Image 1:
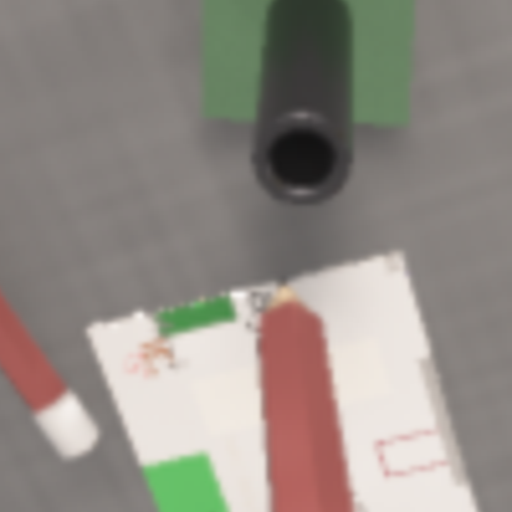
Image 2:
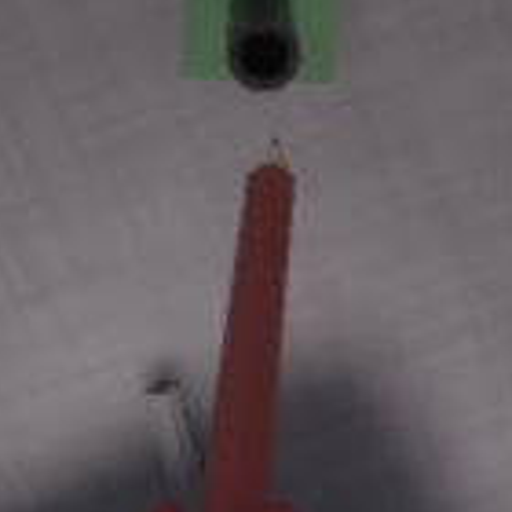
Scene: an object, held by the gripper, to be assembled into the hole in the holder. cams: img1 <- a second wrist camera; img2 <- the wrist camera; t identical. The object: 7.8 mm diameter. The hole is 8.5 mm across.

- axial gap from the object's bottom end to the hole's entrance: 40.3 mm
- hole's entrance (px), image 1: [301, 161]
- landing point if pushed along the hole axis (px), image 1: [292, 133]
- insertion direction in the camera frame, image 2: [0.00, -0.45, 0.89]
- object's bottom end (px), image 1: [283, 285]
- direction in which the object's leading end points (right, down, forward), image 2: [0.07, -0.59, 0.80]
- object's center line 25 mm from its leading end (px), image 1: [293, 366]
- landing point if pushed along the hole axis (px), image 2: [270, 78]
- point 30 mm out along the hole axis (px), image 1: [296, 272]
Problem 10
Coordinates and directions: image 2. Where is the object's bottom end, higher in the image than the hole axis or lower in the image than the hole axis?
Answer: lower
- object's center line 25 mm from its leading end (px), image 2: [266, 218]
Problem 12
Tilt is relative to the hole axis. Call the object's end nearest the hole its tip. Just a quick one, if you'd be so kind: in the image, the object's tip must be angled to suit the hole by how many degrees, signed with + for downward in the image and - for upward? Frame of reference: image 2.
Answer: +9.6°
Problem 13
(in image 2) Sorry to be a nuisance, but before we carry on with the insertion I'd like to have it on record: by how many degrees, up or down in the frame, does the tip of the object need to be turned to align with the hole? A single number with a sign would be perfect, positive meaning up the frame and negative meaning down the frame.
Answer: -9.6°
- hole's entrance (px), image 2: [263, 57]
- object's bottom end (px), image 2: [275, 139]
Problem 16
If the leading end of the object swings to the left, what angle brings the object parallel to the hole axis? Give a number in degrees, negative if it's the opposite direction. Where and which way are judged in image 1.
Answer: -3.4
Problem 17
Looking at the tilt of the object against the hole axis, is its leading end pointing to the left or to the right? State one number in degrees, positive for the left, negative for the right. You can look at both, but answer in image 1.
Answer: 3.4
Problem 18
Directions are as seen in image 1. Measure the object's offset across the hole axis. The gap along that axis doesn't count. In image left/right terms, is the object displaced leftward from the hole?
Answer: Yes
